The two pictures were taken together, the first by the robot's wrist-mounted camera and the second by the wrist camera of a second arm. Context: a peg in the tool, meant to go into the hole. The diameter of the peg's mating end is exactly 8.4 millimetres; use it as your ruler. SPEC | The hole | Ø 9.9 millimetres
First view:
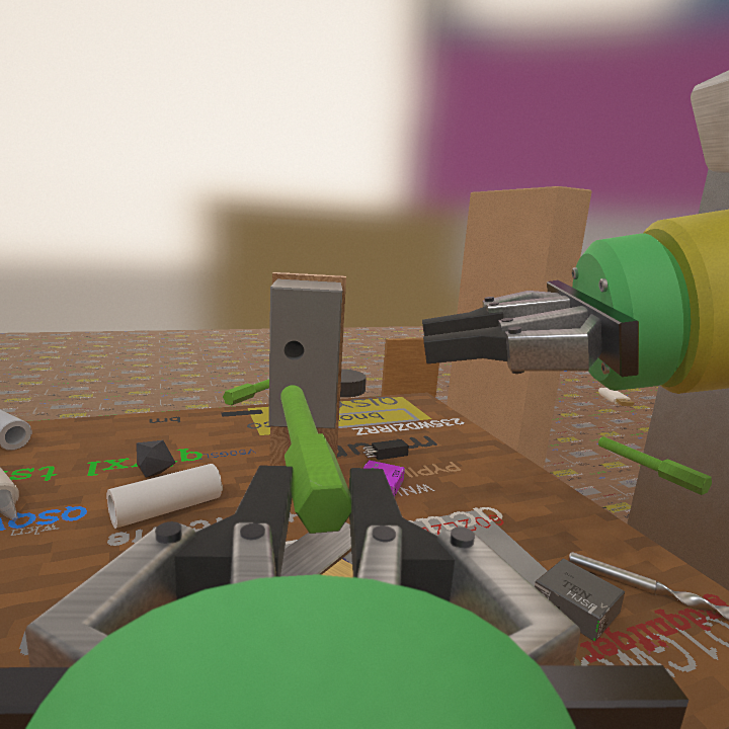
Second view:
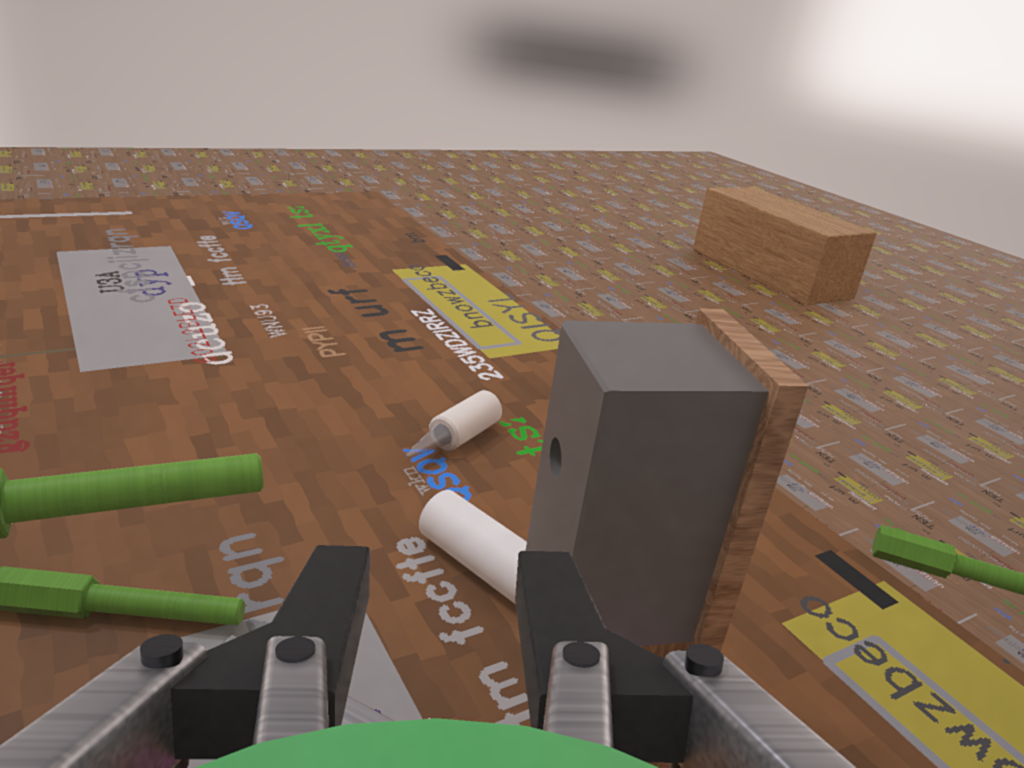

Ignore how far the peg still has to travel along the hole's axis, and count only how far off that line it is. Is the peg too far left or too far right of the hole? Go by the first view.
right

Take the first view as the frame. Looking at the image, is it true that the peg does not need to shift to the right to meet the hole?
Yes

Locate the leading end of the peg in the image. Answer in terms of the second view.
(261, 472)

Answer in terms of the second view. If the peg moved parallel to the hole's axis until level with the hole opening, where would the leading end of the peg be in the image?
(559, 466)

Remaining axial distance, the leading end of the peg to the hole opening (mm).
68 mm

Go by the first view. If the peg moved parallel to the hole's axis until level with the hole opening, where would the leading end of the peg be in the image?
(301, 350)

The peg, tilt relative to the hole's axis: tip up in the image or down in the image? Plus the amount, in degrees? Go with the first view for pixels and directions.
1.1 degrees up

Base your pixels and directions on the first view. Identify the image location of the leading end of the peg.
(292, 395)

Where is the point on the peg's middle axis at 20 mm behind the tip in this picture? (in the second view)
(161, 483)

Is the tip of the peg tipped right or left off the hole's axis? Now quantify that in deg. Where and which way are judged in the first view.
9.6 degrees left

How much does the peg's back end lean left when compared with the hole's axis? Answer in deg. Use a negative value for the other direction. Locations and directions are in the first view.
-9.6

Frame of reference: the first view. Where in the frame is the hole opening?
(294, 350)

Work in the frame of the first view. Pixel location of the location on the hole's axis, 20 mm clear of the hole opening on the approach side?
(291, 360)

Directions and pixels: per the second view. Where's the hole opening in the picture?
(555, 457)

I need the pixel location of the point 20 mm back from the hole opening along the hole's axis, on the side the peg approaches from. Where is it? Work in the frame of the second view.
(474, 458)

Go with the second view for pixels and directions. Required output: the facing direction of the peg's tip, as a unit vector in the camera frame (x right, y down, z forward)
[0.92, -0.08, 0.37]

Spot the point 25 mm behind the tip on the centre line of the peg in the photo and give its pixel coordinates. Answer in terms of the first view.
(299, 421)

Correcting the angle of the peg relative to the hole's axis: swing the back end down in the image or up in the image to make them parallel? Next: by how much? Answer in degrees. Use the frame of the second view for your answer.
5.8 degrees up
